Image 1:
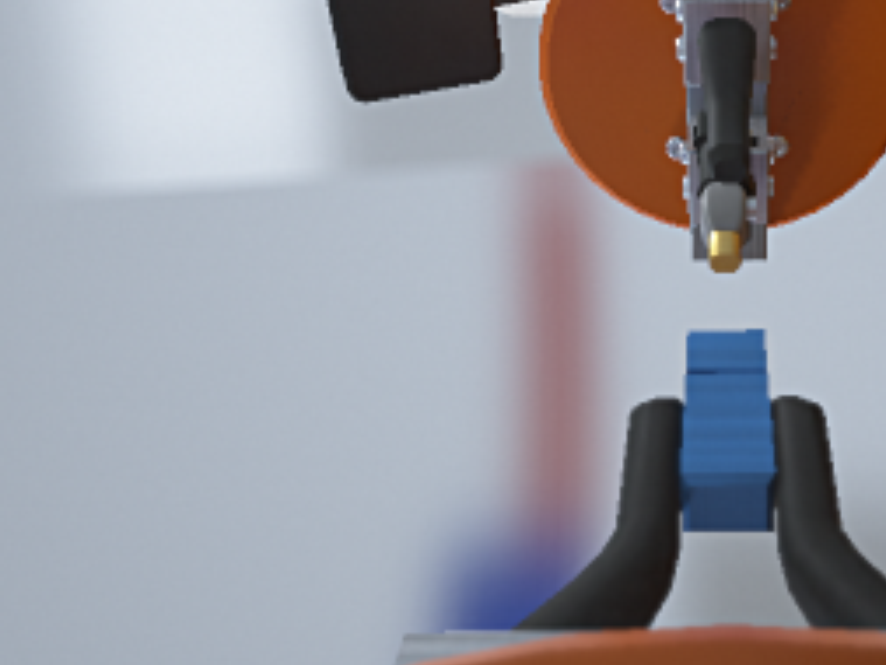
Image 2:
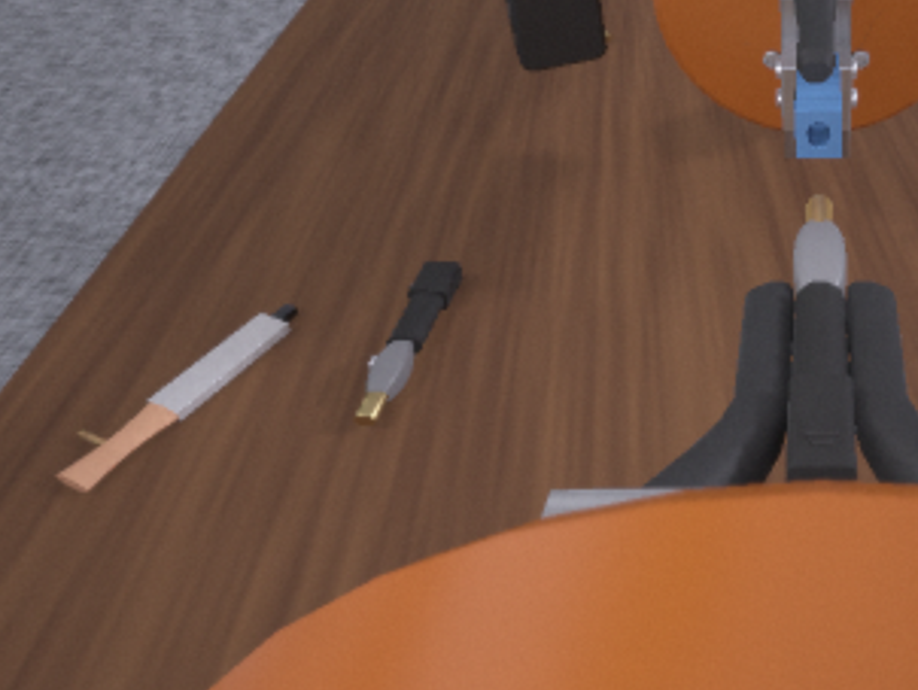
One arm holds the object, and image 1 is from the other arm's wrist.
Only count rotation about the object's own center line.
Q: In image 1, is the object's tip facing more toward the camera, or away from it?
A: Toward
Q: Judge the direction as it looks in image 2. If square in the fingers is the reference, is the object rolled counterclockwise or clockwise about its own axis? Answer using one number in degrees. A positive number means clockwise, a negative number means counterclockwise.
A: 0.0
